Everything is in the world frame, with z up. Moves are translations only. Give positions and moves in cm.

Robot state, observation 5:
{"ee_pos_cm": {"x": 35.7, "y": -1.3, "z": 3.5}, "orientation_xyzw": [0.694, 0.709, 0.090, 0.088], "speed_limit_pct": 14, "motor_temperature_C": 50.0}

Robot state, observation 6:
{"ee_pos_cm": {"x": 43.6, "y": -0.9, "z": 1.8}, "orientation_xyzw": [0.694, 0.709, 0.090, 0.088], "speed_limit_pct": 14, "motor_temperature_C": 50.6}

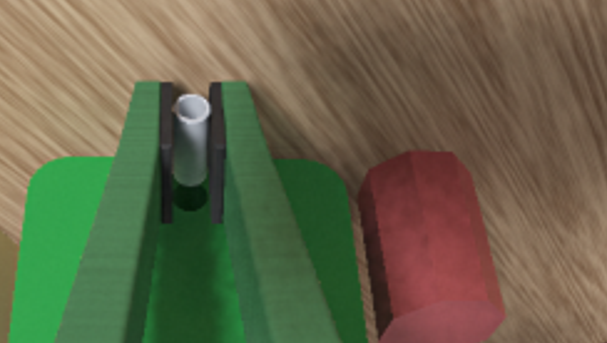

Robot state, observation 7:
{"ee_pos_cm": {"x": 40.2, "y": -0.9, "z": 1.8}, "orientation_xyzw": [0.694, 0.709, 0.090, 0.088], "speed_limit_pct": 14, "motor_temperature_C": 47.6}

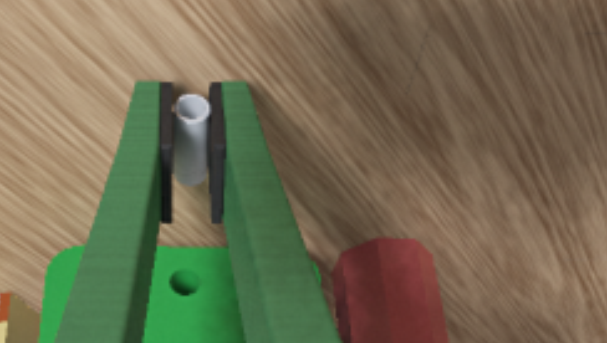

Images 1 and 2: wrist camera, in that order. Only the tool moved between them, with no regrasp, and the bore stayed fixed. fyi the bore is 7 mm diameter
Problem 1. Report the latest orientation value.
[0.694, 0.709, 0.090, 0.088]
